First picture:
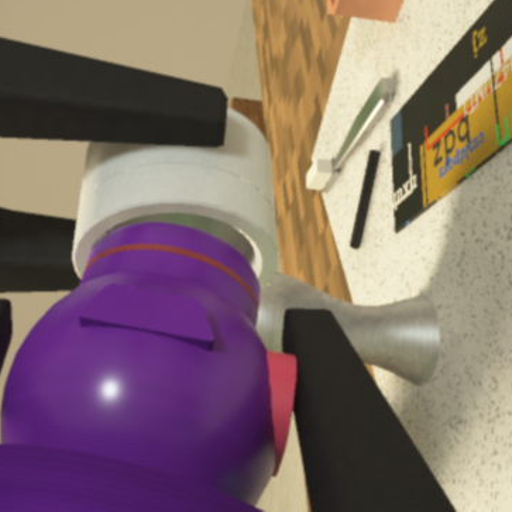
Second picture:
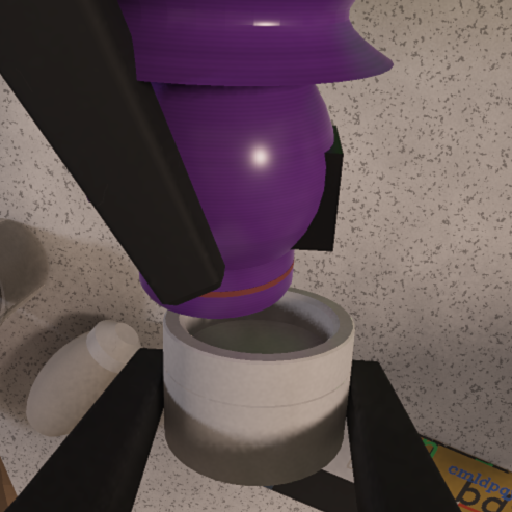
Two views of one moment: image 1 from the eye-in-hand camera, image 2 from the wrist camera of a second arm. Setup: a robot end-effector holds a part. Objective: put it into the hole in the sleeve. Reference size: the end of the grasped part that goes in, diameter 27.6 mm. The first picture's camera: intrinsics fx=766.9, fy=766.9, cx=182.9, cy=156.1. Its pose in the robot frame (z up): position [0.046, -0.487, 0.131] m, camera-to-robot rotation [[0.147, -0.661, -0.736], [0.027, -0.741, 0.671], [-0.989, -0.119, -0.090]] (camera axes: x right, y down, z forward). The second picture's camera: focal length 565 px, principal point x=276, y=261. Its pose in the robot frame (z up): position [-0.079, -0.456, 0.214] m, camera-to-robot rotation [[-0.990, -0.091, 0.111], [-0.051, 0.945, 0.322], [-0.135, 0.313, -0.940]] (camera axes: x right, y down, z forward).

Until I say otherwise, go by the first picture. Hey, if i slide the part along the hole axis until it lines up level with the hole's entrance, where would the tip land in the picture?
x=176, y=237
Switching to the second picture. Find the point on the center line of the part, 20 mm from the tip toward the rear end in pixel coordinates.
x=216, y=174
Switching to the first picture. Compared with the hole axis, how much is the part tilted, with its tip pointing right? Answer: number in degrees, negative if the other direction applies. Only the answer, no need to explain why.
9.9
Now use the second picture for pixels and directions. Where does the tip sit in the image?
x=217, y=278
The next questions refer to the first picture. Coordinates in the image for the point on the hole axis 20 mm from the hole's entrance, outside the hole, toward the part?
x=172, y=373
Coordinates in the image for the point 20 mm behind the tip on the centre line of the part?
x=147, y=390
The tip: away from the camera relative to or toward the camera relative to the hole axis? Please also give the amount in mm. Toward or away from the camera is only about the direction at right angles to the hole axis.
8 mm toward
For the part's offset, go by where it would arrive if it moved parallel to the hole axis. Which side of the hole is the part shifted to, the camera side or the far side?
The camera side, 8 mm.
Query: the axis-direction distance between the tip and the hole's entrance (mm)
7
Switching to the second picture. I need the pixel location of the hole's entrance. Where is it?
x=259, y=316
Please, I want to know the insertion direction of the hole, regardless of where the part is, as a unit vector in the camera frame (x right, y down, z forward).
[-0.05, 0.95, 0.31]
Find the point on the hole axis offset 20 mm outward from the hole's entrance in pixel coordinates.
x=264, y=212
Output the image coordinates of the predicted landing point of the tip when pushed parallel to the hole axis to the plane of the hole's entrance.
x=216, y=314
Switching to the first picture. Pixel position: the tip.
x=175, y=274
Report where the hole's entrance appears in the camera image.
x=175, y=265
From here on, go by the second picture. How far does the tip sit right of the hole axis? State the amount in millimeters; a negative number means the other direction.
-8
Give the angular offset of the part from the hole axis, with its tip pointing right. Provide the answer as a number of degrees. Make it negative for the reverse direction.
0.7
